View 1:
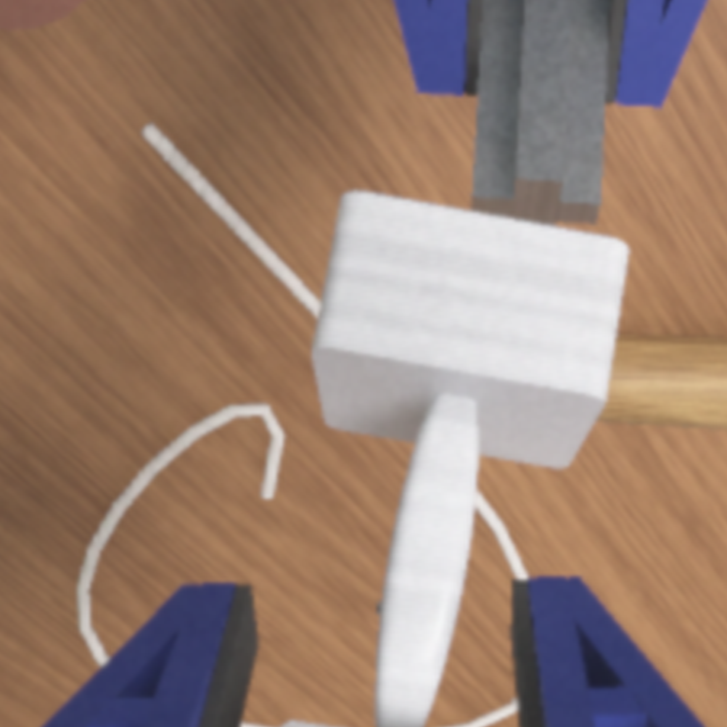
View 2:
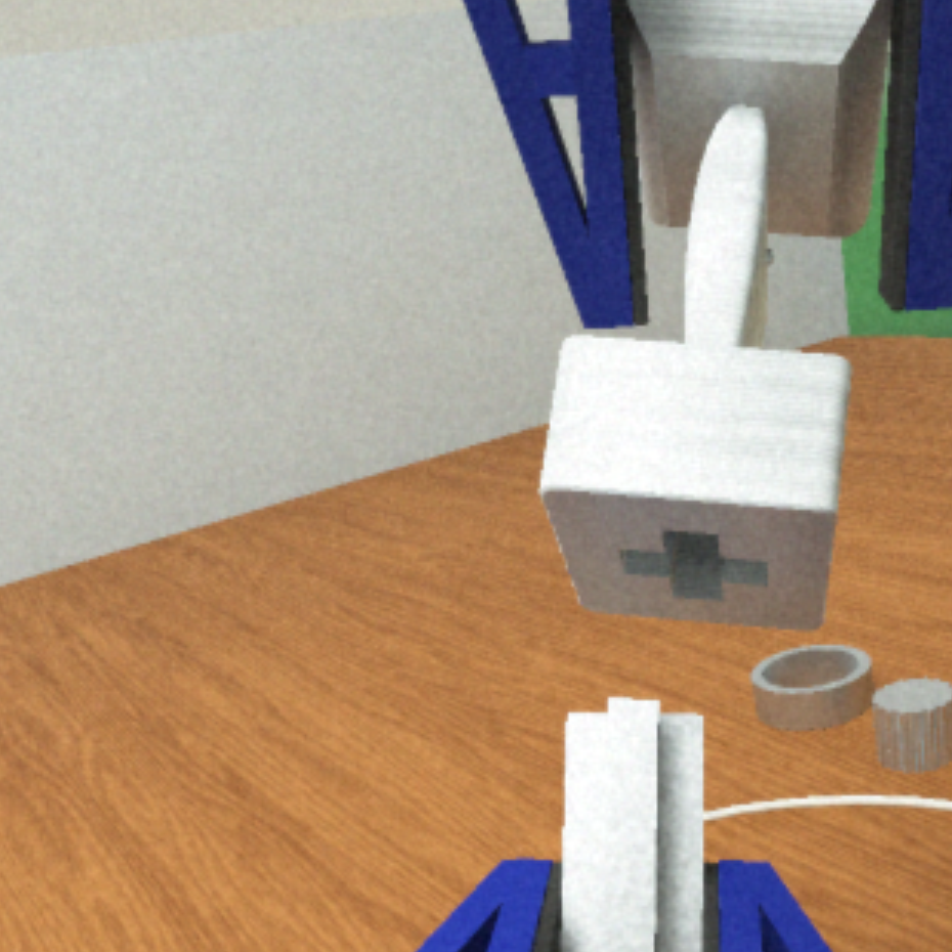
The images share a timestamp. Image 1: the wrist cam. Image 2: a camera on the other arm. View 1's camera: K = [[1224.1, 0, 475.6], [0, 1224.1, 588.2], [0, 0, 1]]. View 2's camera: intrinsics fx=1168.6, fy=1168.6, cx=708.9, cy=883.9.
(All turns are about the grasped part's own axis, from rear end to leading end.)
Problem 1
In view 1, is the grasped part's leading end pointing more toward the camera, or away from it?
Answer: away

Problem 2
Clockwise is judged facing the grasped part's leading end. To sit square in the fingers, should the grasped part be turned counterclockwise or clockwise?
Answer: clockwise
